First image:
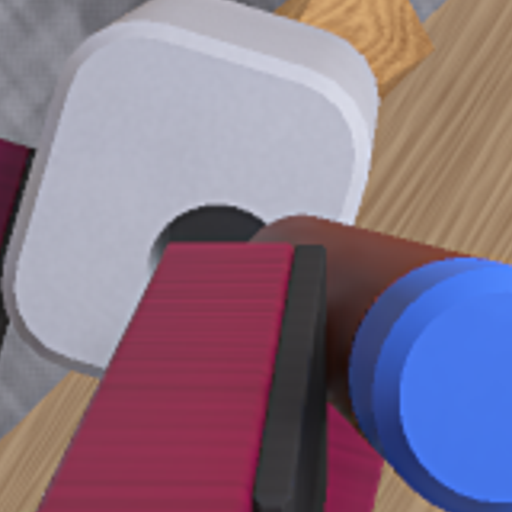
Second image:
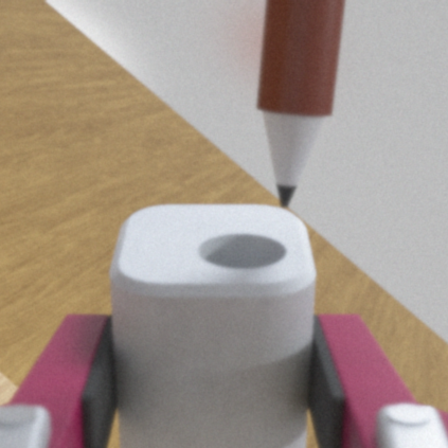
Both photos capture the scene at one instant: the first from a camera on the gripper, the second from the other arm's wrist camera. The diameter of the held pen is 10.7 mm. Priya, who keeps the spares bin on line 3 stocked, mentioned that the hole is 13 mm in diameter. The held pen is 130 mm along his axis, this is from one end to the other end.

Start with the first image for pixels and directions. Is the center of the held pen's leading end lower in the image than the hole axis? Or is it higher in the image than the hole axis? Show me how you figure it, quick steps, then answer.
Leading end at (290, 272), hole at (217, 276)
Gap along the axis ≈ 5.6 mm
Pushed straight in, it lands at (293, 263)
Its miss has a component of 12.7 px up in the image
Scale that way ≈ 11.05 px/mm
Offset = 12.7 / 11.05 = 1.1 mm
So: higher
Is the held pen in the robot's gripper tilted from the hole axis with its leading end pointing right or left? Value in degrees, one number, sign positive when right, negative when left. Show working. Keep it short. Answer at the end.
Leading end at (290, 272)
50 mm back along its center line: (338, 301)
If it were straight, that would be at (256, 384)
The difference has a component of 82.3 px right
At about 14.28 px/mm, that's 82.3 / 14.28 = 5.8 mm
Its tail end leans asin(5.8 / 50) = 7° that way, so its leading end points left
So: -7
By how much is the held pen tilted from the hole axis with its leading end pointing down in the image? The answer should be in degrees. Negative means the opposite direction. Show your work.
Leading end at (290, 272)
50 mm back along its center line: (338, 301)
If it were straight, that would be at (256, 384)
The difference has a component of 81.6 px up in the image
At about 14.14 px/mm, that's 81.6 / 14.14 = 5.8 mm
Its tail end leans asin(5.8 / 50) = 7° that way, so its leading end points down in the image
So: +7
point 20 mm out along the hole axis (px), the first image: (200, 314)
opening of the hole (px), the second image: (242, 250)
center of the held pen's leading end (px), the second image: (284, 206)
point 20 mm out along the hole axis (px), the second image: (244, 114)
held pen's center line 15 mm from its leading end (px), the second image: (295, 101)
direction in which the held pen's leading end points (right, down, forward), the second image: [-0.08, 0.94, 0.33]
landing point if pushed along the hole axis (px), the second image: (283, 242)
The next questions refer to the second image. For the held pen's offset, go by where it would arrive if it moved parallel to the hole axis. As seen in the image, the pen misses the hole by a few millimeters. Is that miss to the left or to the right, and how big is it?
To the right, 6.0 mm
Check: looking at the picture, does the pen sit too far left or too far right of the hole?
Too far right
